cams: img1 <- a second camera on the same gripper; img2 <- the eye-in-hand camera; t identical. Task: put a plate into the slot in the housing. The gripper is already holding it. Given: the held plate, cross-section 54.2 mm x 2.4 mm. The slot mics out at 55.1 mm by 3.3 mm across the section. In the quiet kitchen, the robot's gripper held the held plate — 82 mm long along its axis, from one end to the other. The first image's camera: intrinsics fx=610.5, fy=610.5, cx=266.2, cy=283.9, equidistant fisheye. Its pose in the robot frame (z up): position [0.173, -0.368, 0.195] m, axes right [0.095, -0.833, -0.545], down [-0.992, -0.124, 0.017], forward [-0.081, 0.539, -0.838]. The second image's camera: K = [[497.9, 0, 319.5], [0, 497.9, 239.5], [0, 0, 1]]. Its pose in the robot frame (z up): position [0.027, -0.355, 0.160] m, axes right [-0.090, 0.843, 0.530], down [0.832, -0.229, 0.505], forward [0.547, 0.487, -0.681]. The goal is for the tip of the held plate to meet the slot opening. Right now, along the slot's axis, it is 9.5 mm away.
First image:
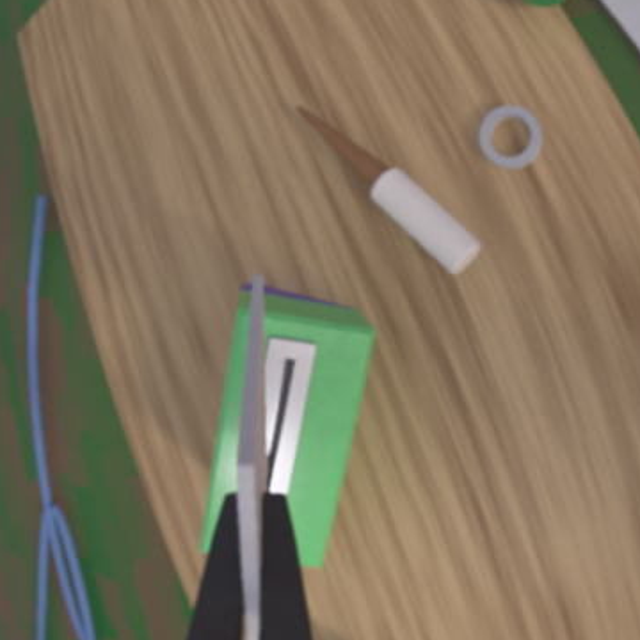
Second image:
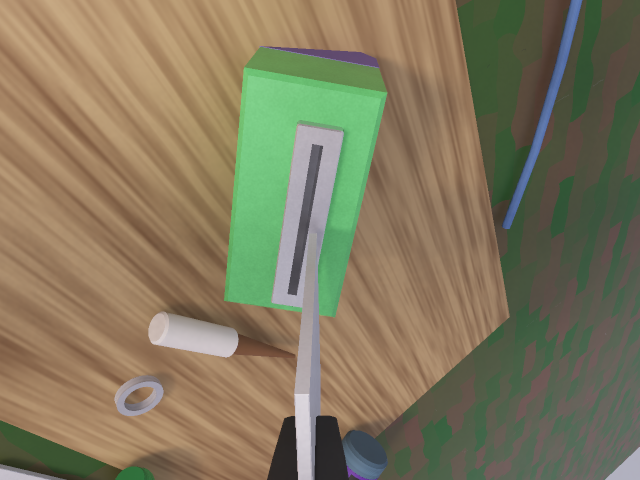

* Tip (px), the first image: [260, 369]
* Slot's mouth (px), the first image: [273, 446]
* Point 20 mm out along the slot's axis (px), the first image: [275, 475]
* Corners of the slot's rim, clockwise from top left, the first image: [284, 357], [295, 359], [263, 525], [253, 524]
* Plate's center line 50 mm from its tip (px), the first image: [256, 482]
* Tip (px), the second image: [315, 311]
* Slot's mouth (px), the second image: [303, 226]
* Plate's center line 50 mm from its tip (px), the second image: [311, 409]
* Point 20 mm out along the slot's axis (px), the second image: [299, 260]
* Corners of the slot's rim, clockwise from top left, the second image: [312, 143], [323, 145], [296, 295], [287, 294]
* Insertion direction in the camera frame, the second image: [0.03, -0.50, 0.86]
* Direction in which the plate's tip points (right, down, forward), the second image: [0.01, -0.32, 0.95]
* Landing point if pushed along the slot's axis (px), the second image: [316, 293]
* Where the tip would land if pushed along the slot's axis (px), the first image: [260, 360]
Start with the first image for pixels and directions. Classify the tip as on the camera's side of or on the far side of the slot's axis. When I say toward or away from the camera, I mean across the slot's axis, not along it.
Camera's side
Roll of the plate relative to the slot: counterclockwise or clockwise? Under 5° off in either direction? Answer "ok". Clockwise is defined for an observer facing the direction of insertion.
Counterclockwise
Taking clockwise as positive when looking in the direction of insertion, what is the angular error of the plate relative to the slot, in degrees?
-11°
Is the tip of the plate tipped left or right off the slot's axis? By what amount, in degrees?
Right, 2°
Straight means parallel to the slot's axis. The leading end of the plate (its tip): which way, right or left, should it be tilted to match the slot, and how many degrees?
Left, 2°
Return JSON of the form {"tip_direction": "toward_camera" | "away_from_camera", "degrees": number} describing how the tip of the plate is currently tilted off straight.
{"tip_direction": "toward_camera", "degrees": 11}
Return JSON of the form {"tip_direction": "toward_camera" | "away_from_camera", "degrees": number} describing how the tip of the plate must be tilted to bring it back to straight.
{"tip_direction": "away_from_camera", "degrees": 11}
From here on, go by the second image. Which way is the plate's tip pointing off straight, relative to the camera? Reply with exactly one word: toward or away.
away
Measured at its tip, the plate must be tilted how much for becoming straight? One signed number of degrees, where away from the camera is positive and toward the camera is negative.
-11°
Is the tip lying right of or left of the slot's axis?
Right
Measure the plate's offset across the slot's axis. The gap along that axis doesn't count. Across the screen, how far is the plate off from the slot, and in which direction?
6 mm to the right
